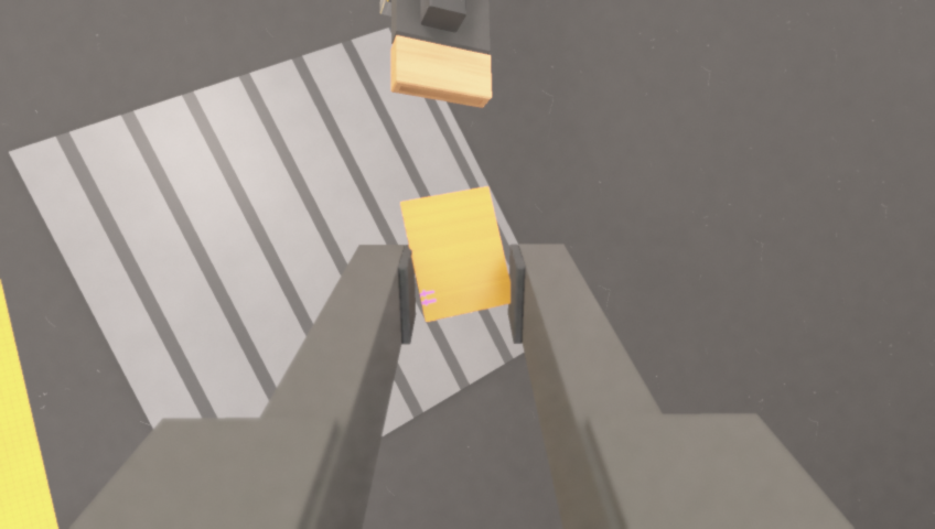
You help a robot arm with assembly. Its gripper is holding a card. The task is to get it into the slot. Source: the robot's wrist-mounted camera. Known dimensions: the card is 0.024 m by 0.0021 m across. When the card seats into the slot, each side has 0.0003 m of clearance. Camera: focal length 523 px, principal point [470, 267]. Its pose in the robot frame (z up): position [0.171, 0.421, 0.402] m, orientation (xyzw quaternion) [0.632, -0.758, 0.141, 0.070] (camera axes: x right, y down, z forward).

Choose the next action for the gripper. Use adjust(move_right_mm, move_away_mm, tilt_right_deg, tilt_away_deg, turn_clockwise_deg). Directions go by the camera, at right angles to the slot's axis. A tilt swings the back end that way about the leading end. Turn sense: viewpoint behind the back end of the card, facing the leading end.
adjust(-0.4, 4.8, -11, -4, 13)
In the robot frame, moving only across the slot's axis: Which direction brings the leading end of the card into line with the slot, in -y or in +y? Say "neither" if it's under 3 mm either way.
neither
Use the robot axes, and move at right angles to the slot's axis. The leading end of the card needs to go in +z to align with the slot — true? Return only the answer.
No
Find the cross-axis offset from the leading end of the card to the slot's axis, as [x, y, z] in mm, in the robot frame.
[-0.4, -0.7, -4.7]
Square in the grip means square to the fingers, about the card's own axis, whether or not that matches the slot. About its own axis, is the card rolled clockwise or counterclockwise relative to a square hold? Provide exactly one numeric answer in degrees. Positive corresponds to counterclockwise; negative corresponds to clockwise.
-8
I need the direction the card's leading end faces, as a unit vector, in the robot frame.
[1.00, 0.02, -0.03]
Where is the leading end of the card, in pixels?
[444, 194]
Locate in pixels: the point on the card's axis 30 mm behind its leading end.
[468, 304]
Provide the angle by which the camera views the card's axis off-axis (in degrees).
76°
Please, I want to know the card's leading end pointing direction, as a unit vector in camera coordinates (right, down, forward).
[-0.22, -0.97, 0.09]
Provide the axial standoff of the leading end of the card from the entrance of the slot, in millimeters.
31.2 mm
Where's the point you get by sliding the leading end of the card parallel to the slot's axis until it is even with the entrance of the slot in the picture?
[443, 87]
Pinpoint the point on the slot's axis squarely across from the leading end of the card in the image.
[443, 200]
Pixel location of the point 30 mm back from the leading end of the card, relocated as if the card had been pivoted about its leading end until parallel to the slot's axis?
[446, 306]
